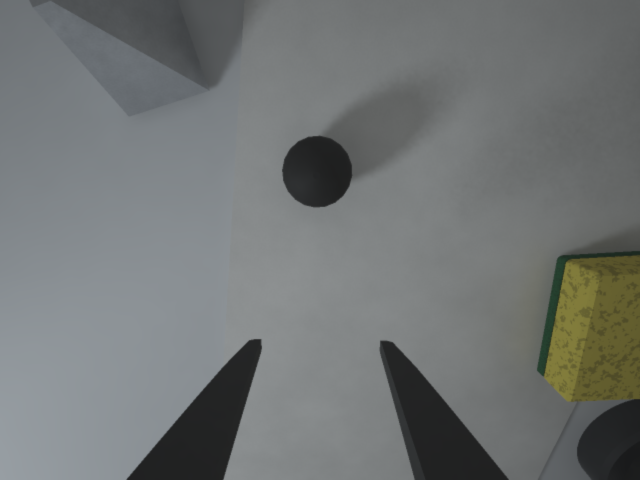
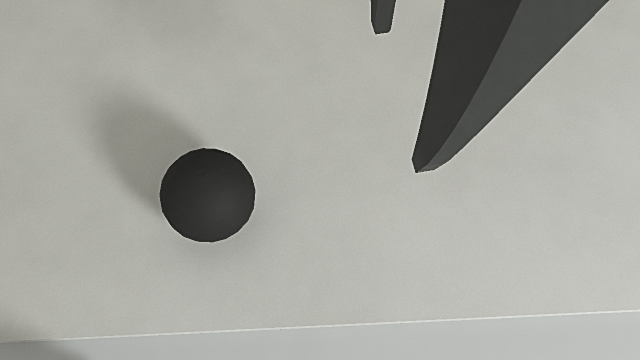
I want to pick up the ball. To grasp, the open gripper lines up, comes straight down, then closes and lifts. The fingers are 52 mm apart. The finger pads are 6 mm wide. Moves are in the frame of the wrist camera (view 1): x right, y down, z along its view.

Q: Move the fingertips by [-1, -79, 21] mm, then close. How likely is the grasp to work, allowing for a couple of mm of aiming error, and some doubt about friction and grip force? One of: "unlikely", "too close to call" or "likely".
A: likely

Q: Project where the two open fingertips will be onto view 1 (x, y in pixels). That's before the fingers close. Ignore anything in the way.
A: [268, 174] and [370, 175]
